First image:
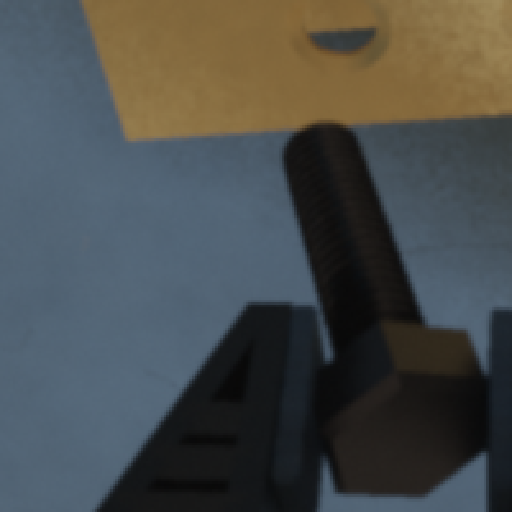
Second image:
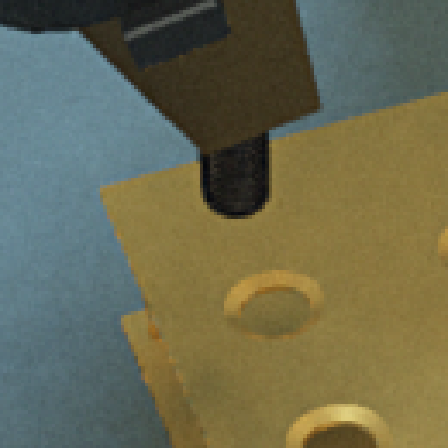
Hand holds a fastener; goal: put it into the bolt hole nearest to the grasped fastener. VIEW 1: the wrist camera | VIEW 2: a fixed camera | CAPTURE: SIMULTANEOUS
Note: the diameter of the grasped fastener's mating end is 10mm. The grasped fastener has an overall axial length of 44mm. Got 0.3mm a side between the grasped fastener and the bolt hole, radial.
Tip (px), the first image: [320, 152]
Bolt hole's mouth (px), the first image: [338, 29]
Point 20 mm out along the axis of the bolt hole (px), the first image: [322, 118]
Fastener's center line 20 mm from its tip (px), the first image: [355, 262]
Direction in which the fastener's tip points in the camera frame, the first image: [-0.27, -0.50, 0.82]
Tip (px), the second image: [235, 190]
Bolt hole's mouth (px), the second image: [274, 305]
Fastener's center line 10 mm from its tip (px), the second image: [234, 152]
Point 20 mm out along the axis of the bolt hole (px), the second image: [260, 201]
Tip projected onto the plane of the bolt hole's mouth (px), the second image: [252, 309]
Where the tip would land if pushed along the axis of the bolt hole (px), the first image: [339, 49]
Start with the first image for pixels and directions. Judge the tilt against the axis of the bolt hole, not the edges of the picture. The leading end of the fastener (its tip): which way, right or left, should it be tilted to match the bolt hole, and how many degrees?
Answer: Right, 16.7°
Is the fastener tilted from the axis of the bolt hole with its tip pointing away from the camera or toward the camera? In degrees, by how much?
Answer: Away, 4.8°
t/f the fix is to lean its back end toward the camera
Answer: false
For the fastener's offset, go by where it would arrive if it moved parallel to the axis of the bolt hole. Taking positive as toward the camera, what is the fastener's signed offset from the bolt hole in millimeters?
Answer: -3 mm
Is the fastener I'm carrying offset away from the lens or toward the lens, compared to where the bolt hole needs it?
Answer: It's offset away from the lens.
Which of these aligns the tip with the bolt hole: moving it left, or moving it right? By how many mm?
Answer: Left, 1 mm
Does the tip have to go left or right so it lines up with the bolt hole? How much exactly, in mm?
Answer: Left, 1 mm
